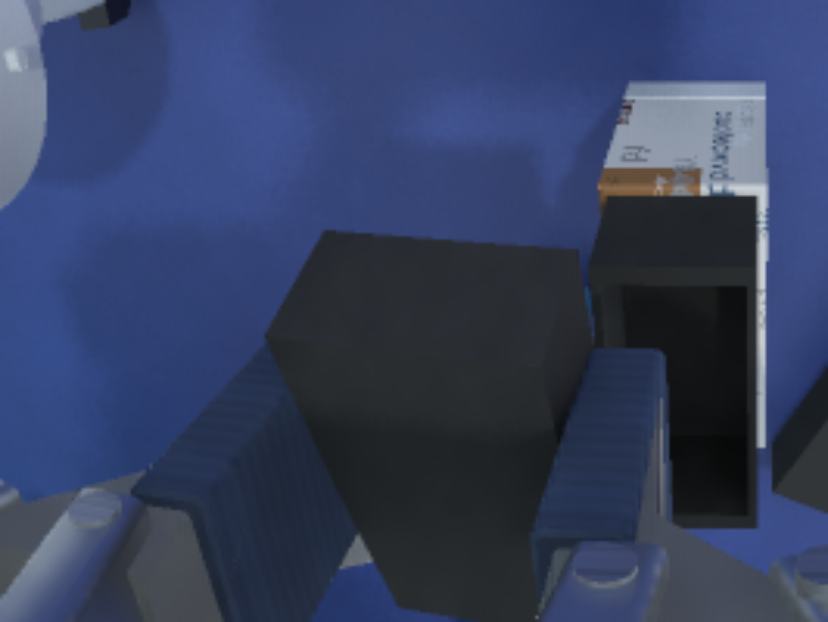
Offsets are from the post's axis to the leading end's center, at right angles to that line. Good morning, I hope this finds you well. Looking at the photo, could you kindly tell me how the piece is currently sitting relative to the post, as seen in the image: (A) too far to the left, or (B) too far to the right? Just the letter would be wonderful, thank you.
A
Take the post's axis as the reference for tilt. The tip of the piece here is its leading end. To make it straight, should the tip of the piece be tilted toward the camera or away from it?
The tip should be tilted 13° away from the camera.
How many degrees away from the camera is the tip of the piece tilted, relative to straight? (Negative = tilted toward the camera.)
-13°
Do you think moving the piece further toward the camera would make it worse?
Yes
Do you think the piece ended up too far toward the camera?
Yes
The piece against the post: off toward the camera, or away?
toward the camera
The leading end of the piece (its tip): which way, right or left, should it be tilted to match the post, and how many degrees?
Left, 2°
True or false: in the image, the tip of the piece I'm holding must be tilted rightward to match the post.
False
